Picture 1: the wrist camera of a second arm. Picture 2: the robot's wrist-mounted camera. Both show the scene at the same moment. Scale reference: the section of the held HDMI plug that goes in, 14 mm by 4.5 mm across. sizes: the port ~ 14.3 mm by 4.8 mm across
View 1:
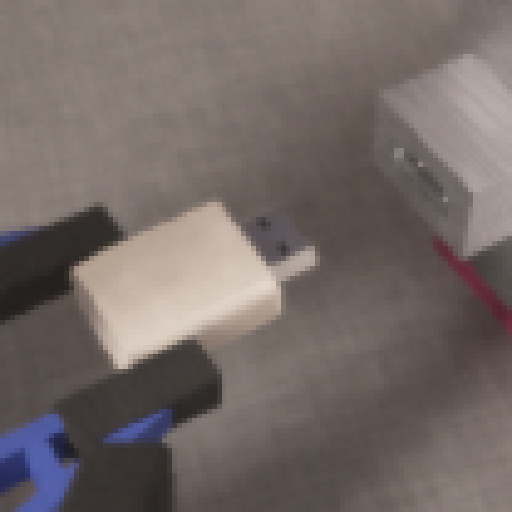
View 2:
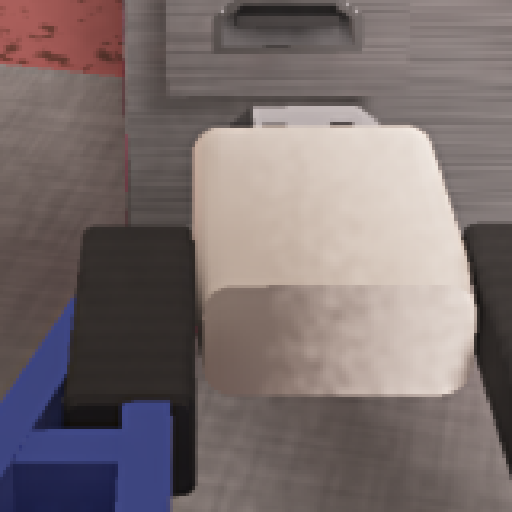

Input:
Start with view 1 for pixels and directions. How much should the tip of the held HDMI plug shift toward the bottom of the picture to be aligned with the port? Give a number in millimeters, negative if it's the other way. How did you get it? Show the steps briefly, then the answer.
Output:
Tip at [296, 234], port at [419, 176]
Gap along the axis ≈ 24.5 mm
Pushed straight in, it lands at [419, 175]
Its miss has a component of 0.6 px toward the top of the picture
Scale that way ≈ 5.95 px/mm
Offset = 0.6 / 5.95 = 0.1 mm
Answer: 0.1
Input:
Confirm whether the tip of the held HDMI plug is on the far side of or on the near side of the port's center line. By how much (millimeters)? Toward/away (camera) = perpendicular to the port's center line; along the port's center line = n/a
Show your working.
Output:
View 1: tip at [296, 234], port at [419, 176]
View 2: tip at [304, 126], port at [287, 24]
Let g be the gap along the axis, d the offset away from view 1's camera, and s the offset downward in view 1
s ≈ -0.1 mm
In view 1 it looks 21.8 mm out along the axis: 0.89 g + 0.45 d = 21.8
In view 2 it looks 0.0 mm across the axis (right is positive): -0.69 d + 0.72 s = 0.0
Solving: g = 24.5 mm, d = -0.1 mm
Answer: 0.1 mm to the near side
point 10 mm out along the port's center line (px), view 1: [370, 199]
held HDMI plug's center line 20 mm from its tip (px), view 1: [185, 287]
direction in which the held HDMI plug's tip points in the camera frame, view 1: [0.83, -0.37, 0.43]
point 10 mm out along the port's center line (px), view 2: [294, 63]
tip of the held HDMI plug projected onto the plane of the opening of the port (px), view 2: [287, 23]
